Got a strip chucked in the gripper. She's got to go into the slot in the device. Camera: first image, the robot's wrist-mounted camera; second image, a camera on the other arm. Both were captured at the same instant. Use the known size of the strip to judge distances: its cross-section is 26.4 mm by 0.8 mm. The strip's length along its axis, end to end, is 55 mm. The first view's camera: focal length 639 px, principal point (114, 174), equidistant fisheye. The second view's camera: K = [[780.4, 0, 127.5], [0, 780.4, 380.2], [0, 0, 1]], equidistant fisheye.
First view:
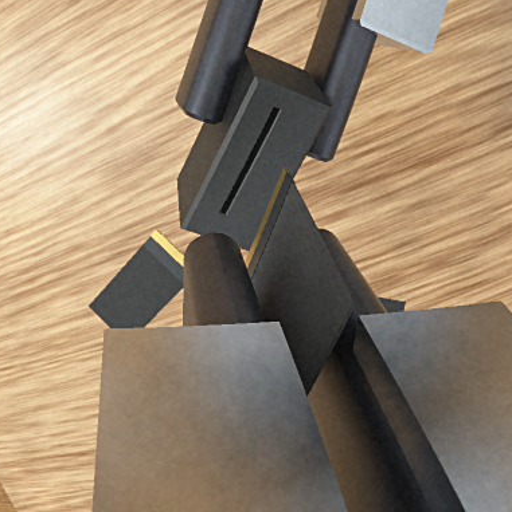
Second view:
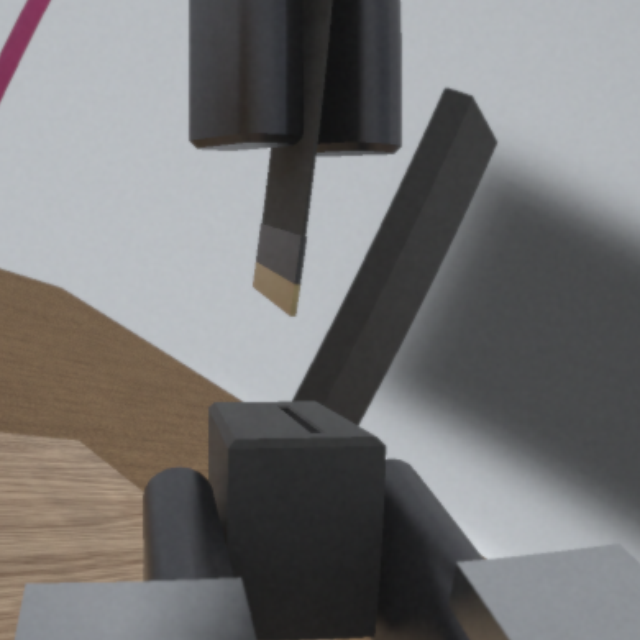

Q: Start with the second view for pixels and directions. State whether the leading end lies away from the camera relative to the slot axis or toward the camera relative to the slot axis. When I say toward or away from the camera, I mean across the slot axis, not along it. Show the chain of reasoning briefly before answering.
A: The second view: leading end at (271, 300), slot at (299, 417)
The first view: leading end at (260, 228), slot at (249, 163)
Let g be the gap along the axis, d the offset away from the second view's camera, and s the offset to the right in the second view
s ≈ -3.7 mm
In the second view it looks 16.3 mm out along the axis: 0.99 g + 0.13 d = 16.3
In the first view it looks -1.4 mm across the axis (right is positive): -0.76 d - 0.65 s = -1.4
Solving: g = 15.8 mm, d = 5.0 mm
Answer: Away

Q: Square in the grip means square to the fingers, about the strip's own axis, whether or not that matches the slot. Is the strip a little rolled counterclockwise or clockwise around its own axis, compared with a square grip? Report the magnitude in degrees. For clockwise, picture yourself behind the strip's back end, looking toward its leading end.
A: Clockwise, 19°

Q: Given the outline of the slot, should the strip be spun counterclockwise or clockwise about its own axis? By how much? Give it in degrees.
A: Clockwise, 4°

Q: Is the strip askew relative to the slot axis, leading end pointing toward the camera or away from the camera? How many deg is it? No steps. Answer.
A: Away, 8°

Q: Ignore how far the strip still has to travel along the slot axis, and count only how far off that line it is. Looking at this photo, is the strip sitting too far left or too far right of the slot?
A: It's sitting too far left.

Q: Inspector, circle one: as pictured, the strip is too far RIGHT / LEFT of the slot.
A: Left

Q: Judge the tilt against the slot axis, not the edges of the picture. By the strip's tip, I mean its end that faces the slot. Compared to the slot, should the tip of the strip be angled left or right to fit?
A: Right.
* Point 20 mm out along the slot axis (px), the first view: (263, 212)
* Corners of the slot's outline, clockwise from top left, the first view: (274, 107), (280, 109), (225, 214), (220, 212)
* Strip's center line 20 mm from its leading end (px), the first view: (272, 272)
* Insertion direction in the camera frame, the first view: [0.05, -0.47, 0.88]
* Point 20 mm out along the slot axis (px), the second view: (298, 267)
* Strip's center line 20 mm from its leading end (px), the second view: (290, 157)
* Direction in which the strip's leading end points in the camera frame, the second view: [-0.11, 0.96, 0.25]
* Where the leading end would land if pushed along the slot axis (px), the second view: (271, 413)
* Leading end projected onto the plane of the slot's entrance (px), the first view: (250, 189)

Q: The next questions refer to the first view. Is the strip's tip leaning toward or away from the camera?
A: It's leaning away from the camera.

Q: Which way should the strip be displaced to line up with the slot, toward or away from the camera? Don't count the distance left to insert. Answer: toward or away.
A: toward
